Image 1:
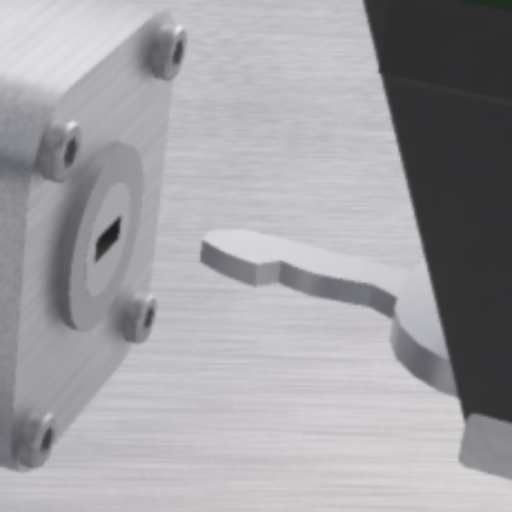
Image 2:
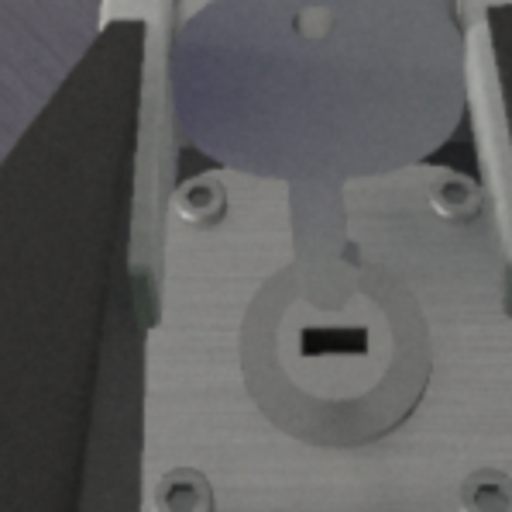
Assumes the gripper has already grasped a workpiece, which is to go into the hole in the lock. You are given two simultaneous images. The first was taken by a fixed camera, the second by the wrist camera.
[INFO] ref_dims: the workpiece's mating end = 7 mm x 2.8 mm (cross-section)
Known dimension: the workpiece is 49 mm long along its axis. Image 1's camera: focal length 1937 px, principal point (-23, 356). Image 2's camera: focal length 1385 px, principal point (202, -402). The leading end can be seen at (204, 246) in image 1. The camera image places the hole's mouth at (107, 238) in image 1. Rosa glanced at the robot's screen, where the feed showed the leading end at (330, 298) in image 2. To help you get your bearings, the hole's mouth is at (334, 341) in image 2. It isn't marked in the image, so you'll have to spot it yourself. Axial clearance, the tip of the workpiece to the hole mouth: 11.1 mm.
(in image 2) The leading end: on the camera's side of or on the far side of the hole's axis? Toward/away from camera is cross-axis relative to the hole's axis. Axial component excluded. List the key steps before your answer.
Image 2: leading end at (330, 298), hole at (334, 341)
Image 1: leading end at (204, 246), hole at (107, 238)
Let g be the gap along the axis, d the offset away from image 2's camera, and s the offset to the right in image 2
s ≈ -0.1 mm
In image 2 it looks 4.0 mm out along the axis: 0.52 g + 0.86 d = 4.0
In image 1 it looks 10.3 mm out along the axis: 0.95 g + 0.15 d - 0.26 s = 10.3
Solving: g = 11.1 mm, d = -2.1 mm
Answer: camera's side

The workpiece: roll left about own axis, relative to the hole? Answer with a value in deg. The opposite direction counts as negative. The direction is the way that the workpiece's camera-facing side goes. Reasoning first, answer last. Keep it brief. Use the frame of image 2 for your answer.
Across its leading end, its midline runs from (320, 299) to (340, 298)
Matched to the hole, that would run from (320, 298) to (340, 298)
So it's rolled about 2° right
Answer: -2

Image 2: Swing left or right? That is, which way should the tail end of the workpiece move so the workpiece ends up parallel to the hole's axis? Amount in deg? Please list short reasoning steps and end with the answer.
Leading end at (330, 298)
30 mm back along its center line: (319, 107)
If it were straight, that would be at (315, 107)
The difference has a component of 3.8 px right
At about 10.56 px/mm, that's 3.8 / 10.56 = 0.4 mm
Its tail end leans asin(0.4 / 30) = 1° that way, so its leading end points left
Answer: left, 1°
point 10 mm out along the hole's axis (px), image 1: (192, 260)
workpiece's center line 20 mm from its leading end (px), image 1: (383, 292)
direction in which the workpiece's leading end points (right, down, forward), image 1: [-0.90, -0.26, 0.35]
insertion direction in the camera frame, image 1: [-0.90, -0.26, 0.34]
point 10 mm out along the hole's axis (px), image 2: (330, 286)
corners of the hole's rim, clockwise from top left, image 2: (300, 328), (367, 327), (368, 355), (301, 355)
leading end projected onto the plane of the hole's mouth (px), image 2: (335, 360)
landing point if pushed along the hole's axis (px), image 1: (109, 222)
